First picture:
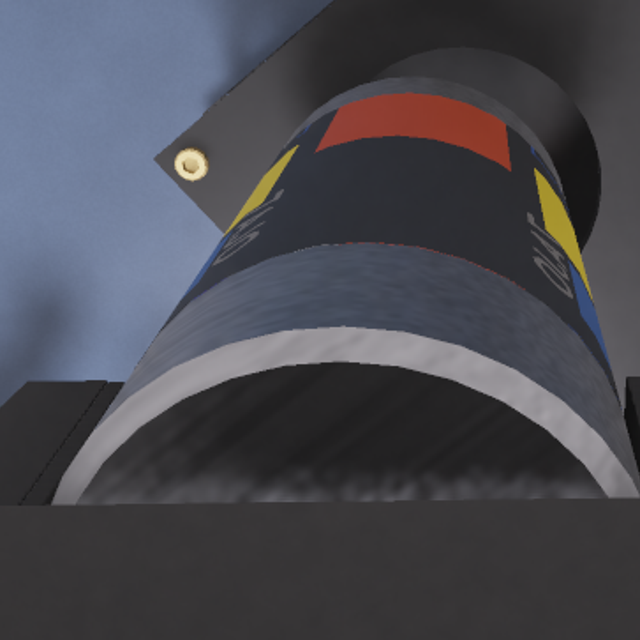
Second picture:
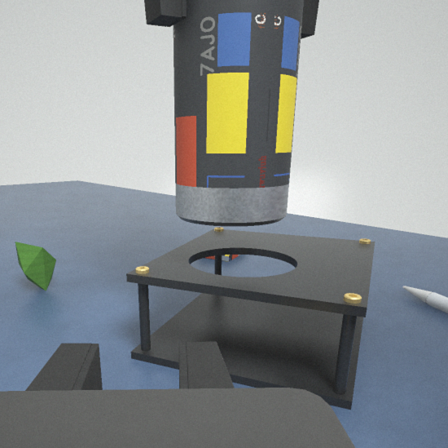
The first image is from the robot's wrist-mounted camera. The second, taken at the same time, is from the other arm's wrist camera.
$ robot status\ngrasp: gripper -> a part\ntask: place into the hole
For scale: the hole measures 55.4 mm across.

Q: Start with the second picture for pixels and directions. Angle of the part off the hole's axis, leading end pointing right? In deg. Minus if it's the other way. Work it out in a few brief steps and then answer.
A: Leading end at [230, 216]
50 mm back along its center line: [233, 104]
If it were straight, that would be at [233, 104]
The difference has a component of 0.0 px right
At about 2.26 px/mm, that's 0.0 / 2.26 = 0.0 mm
Its tail end leans asin(0.0 / 50) = 0° that way
So: 0

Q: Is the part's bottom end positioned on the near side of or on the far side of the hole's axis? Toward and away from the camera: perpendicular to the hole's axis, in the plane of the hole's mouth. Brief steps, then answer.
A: The second picture: leading end at [230, 216], hole at [242, 260]
The first picture: leading end at [416, 223], hole at [462, 187]
Let g be the gap along the axis, d the offset away from the second picture's camera, and s the offset to the right in the second picture
s ≈ -6.7 mm
In the second picture it looks 21.1 mm out along the axis: 0.96 g + 0.27 d = 21.1
In the first picture it looks 6.7 mm out along the axis: 0.28 g - 0.83 d + 0.49 s = 6.7
Solving: g = 23.2 mm, d = -4.2 mm
So: near side
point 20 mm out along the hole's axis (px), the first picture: [460, 219]
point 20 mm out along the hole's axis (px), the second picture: [243, 221]
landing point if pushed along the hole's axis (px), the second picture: [228, 262]
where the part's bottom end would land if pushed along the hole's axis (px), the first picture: [422, 187]

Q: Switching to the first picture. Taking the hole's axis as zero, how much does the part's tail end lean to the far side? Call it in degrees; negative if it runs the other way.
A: 0
